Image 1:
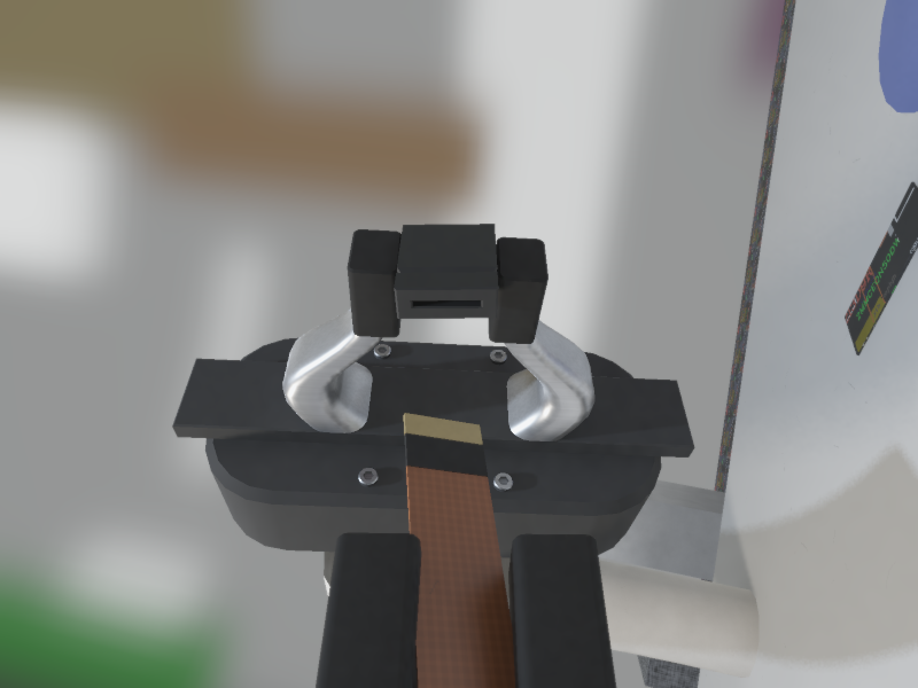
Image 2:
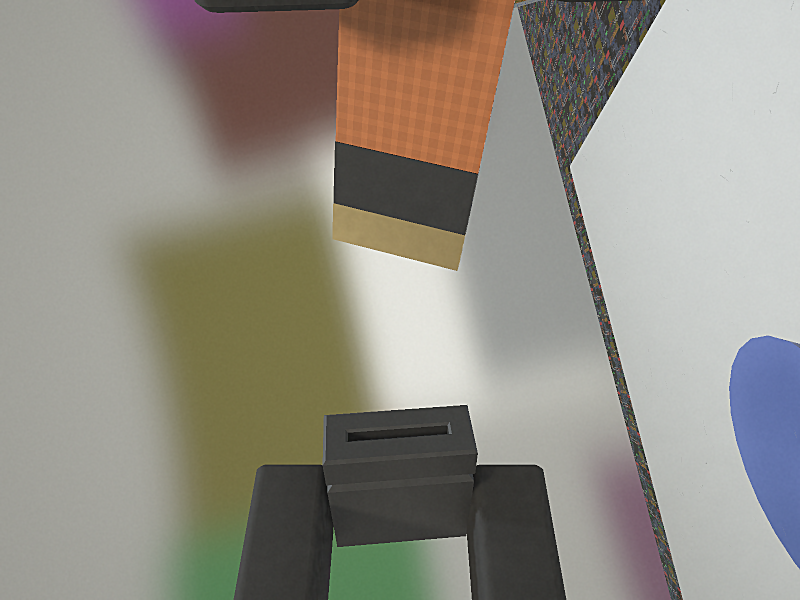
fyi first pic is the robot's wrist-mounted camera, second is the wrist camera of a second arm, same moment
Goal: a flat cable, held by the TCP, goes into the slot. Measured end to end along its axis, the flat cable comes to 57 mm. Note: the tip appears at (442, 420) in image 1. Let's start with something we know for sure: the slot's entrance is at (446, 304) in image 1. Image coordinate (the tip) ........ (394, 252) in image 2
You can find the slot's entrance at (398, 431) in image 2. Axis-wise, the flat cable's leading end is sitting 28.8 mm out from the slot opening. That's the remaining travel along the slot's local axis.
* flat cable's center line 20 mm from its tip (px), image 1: (454, 533)
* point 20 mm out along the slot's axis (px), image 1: (443, 379)
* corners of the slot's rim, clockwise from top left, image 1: (412, 301), (481, 301), (481, 306), (412, 307)
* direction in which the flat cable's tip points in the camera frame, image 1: [-0.10, -0.67, 0.74]
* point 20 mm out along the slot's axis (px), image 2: (396, 318)
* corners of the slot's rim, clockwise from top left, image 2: (347, 431), (447, 423), (449, 432), (347, 440)
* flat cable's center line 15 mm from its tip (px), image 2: (413, 96)
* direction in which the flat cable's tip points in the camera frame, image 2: [-0.10, 0.76, 0.65]
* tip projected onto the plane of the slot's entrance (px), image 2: (398, 433)
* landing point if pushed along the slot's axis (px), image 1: (446, 305)
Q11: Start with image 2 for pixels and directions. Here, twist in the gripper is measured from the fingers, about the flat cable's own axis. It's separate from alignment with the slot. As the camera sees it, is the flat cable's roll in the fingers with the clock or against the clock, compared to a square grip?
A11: with the clock
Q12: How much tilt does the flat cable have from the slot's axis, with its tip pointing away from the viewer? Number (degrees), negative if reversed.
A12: 0
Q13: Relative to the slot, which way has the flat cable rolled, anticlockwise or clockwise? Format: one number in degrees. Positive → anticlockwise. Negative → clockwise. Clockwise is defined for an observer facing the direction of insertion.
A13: -21
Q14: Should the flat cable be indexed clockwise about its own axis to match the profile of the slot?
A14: no
